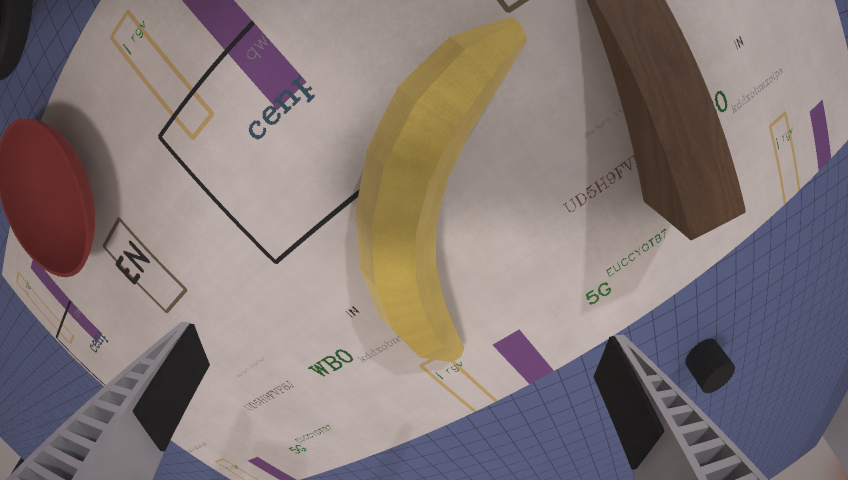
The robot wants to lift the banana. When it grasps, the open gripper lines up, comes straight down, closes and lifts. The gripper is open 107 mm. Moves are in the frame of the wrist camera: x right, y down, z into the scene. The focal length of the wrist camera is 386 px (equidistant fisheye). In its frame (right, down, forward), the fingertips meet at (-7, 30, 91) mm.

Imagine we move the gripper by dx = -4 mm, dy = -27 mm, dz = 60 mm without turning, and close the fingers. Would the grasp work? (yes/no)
no

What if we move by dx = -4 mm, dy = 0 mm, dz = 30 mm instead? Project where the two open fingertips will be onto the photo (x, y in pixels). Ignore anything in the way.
(237, 322) and (551, 332)

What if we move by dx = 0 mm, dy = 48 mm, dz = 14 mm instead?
(245, 466) and (564, 475)

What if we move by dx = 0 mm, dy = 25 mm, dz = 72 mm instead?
(291, 358) and (527, 364)

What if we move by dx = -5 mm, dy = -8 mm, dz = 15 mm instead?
(211, 307) and (565, 318)

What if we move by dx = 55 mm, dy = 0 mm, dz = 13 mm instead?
(405, 343) and (716, 329)

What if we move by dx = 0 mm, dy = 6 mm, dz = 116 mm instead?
(315, 303) and (508, 307)

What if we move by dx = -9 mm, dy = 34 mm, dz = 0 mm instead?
(195, 446) and (557, 468)

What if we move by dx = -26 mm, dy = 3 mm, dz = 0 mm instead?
(136, 344) and (505, 374)
